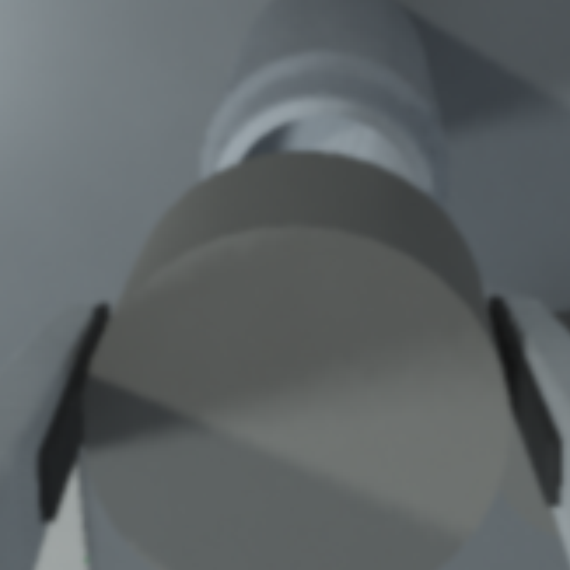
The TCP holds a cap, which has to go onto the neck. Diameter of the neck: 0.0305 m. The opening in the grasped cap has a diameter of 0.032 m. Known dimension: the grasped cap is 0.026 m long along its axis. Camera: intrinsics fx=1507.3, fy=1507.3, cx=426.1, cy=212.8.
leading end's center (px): (307, 323)
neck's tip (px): (322, 209)
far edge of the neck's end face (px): (314, 315)
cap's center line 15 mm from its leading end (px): (301, 380)
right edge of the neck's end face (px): (434, 218)
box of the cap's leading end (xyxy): [127, 149, 486, 485]
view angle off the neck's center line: 16°
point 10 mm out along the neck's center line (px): (321, 232)
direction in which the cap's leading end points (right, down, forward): [-0.04, -0.28, 0.96]
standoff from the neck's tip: 41.6 mm
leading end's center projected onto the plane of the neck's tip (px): (317, 210)
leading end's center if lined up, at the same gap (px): (314, 321)
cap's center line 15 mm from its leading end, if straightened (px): (302, 379)
